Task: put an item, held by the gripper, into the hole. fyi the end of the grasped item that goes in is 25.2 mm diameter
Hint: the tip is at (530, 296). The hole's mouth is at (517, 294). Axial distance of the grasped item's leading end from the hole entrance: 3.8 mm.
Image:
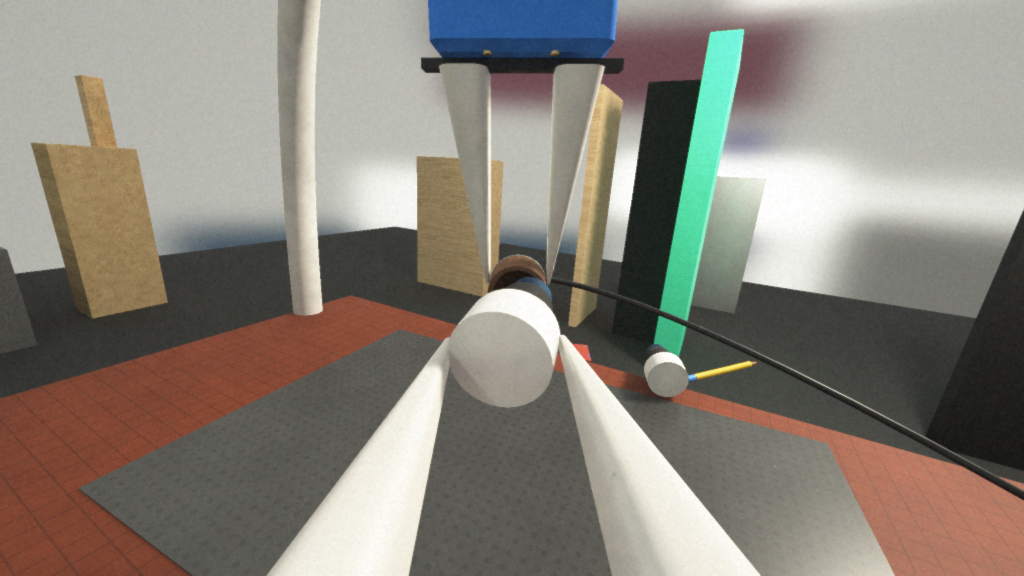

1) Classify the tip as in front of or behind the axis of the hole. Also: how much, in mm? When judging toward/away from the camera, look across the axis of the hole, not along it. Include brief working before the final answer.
Tip at (530, 296), hole at (517, 294)
Gap along the axis ≈ 3.8 mm
Pushed straight in, it lands at (530, 293)
Its miss has a component of 0.4 px toward the viewer
Scale that way ≈ 1.53 px/mm
Offset = 0.4 / 1.53 = 0.3 mm
Answer: in front, 0.3 mm
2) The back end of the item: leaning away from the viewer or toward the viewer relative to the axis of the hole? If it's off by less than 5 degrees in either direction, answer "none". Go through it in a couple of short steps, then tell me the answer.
Tip at (530, 296)
50 mm back along its center line: (511, 334)
If it were straight, that would be at (531, 337)
The difference has a component of 1.9 px toward the viewer
At about 1.86 px/mm, that's 1.9 / 1.86 = 1.0 mm
Its back end leans asin(1.0 / 50) = 1° that way, so its tip points away from the viewer
Answer: none
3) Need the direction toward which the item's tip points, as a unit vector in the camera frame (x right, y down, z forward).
[0.23, -0.34, 0.91]
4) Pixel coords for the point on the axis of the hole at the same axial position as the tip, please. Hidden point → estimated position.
(517, 296)
